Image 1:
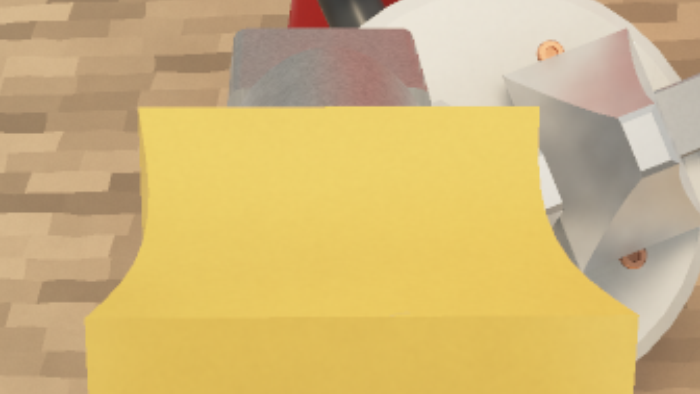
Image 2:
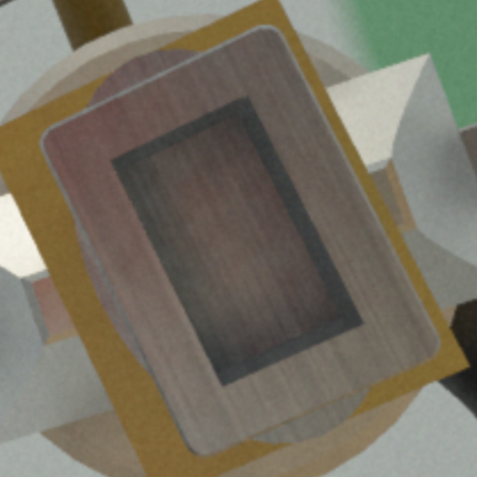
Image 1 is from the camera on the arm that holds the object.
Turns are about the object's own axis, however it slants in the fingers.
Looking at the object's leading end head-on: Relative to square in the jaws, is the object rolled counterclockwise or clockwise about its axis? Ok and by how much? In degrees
counterclockwise, 7°
